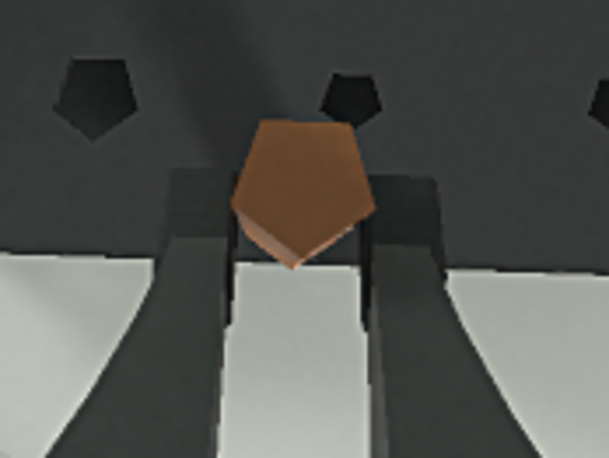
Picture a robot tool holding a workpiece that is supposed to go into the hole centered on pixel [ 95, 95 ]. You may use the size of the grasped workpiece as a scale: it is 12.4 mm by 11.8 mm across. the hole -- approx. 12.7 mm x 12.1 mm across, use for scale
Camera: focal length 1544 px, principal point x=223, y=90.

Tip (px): x=292, y=222

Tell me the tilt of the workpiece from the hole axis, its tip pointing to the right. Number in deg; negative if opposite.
-8

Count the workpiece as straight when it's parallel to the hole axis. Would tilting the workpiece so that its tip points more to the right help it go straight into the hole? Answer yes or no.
yes
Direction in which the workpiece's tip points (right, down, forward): [0.03, 0.13, 0.99]
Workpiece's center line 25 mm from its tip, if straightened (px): x=266, y=210
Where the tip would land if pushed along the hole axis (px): x=296, y=223
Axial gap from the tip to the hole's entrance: 4 mm

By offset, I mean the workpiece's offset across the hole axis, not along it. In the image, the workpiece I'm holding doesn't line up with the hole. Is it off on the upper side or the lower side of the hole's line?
lower
